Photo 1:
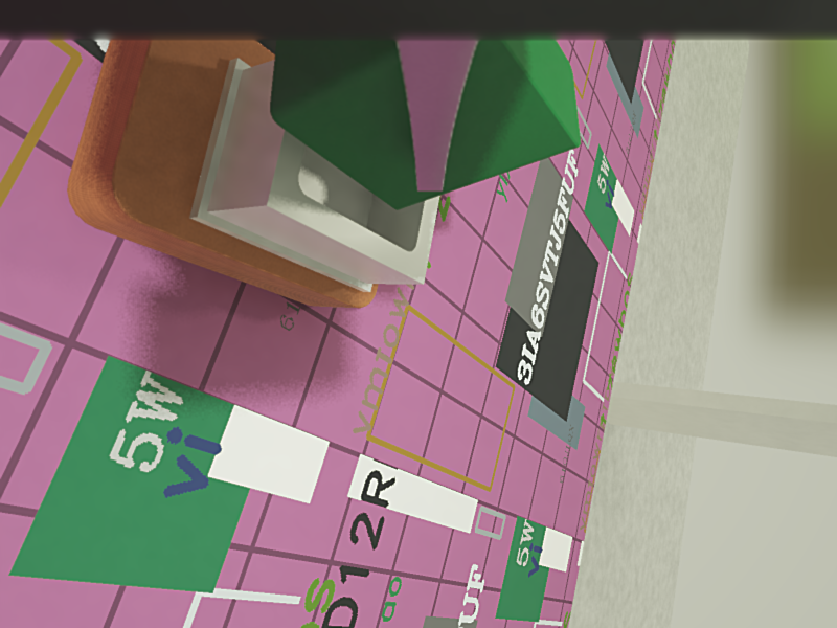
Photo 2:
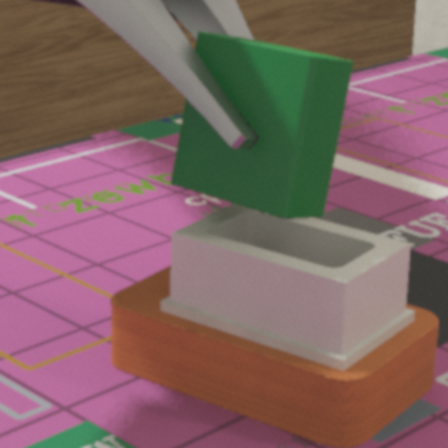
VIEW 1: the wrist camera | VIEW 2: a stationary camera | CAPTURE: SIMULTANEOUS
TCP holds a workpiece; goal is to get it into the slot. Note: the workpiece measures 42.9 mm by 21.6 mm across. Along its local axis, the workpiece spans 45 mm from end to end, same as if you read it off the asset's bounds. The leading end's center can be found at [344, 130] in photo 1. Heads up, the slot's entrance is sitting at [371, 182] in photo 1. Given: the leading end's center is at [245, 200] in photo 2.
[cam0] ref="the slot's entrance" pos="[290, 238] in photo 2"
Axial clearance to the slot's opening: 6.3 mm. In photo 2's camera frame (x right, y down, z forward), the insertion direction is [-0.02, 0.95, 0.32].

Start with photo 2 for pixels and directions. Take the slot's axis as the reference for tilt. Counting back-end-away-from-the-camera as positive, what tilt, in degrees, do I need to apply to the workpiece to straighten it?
-11 degrees

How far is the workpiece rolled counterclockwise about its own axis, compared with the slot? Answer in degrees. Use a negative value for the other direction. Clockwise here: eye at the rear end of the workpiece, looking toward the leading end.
-3

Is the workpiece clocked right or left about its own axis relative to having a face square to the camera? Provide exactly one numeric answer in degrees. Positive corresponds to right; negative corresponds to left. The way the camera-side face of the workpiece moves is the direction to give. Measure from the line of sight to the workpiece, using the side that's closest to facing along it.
-34

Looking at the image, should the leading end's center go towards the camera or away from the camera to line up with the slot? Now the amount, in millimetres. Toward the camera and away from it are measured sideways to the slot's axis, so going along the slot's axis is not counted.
towards, 12.7 mm

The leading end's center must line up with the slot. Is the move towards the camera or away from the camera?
towards

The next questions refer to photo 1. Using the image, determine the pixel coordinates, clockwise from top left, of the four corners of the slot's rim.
[317, 92], [429, 176], [414, 255], [295, 189]

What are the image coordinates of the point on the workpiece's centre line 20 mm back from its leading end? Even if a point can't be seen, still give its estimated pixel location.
[419, 96]

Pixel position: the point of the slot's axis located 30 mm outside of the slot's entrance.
[474, 169]

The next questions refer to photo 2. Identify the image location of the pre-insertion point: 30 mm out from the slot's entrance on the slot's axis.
[294, 136]

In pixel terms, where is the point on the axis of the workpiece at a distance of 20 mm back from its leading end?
[258, 133]

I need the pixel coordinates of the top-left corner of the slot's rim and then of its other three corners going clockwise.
[202, 231], [248, 209], [379, 244], [337, 270]

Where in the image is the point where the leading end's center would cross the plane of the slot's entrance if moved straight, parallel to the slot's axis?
[245, 220]

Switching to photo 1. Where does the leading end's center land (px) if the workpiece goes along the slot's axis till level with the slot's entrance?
[324, 134]
